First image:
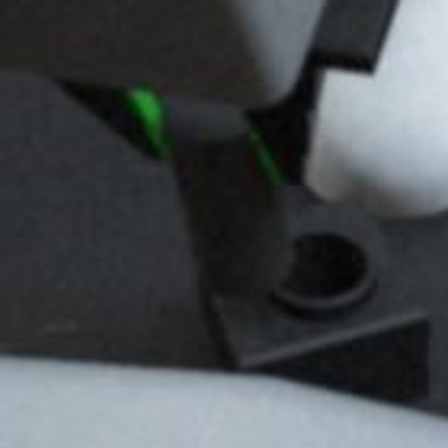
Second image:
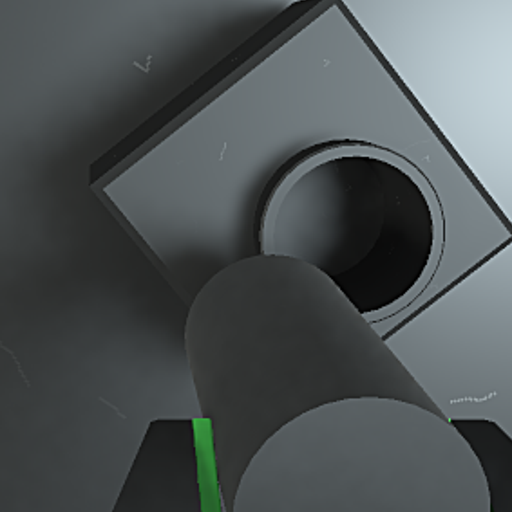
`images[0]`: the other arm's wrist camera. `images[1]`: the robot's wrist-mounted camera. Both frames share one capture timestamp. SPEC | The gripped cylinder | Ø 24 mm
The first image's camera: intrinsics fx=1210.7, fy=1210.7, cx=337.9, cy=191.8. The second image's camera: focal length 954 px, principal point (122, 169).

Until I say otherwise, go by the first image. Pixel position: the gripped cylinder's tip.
(243, 261)
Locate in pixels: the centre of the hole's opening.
(319, 265)
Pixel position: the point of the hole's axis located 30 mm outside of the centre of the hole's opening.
(313, 171)
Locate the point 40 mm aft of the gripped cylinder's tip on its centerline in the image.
(222, 135)
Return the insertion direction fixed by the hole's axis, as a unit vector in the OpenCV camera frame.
[0.04, 0.76, 0.64]
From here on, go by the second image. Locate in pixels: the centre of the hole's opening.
(353, 235)
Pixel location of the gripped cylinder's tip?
(268, 335)
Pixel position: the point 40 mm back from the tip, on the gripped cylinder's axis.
(338, 472)
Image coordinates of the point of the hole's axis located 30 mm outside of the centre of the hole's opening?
(421, 281)
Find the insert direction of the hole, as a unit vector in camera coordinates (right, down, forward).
[-0.03, -0.11, 0.99]
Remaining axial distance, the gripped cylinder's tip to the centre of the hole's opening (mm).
8.8 mm
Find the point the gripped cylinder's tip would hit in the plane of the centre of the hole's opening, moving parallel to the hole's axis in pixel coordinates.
(258, 319)
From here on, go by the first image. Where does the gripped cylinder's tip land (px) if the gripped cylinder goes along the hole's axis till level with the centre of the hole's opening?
(247, 287)
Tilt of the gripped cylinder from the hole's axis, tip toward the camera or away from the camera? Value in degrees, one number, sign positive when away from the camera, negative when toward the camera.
3
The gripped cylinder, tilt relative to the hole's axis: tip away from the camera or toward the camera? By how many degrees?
Away, 3 deg
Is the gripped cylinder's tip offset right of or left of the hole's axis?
Left
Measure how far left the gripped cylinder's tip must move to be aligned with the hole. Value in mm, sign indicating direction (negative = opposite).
-18.4
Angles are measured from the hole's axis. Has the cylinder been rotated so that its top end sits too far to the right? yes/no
no
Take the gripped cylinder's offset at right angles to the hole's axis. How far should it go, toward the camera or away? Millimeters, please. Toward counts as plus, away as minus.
-5.4 mm
